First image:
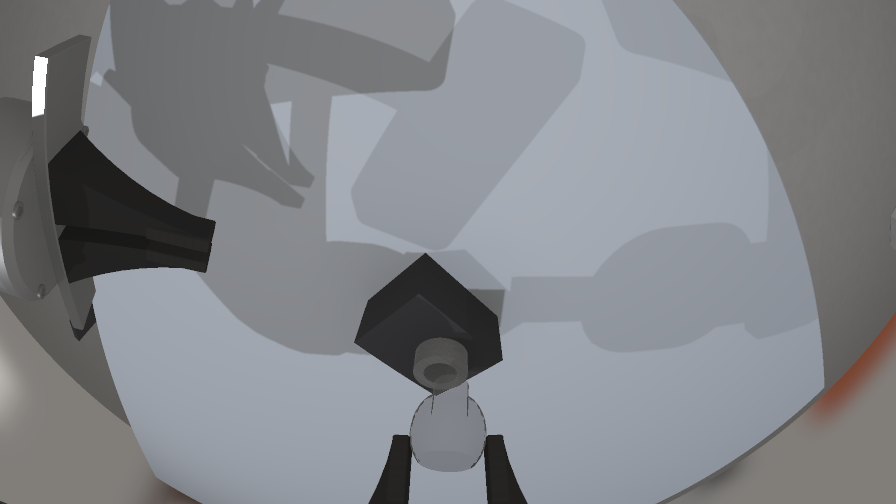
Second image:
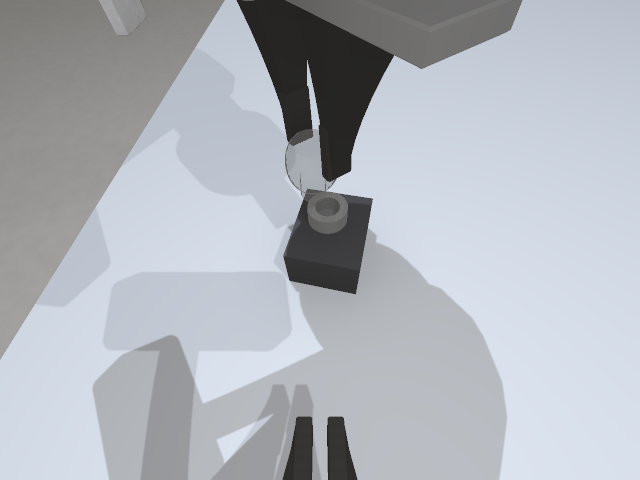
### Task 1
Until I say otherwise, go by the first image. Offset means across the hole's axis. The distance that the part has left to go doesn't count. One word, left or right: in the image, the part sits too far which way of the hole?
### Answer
right
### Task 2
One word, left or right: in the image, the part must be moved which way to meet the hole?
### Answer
left
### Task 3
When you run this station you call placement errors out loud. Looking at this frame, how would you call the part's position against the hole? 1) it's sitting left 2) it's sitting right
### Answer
2
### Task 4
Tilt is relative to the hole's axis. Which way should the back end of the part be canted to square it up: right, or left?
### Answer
It should be canted right.
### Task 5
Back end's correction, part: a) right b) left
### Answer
a
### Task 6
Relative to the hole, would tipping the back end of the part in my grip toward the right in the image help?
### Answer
Yes
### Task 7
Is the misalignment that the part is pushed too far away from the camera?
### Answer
No
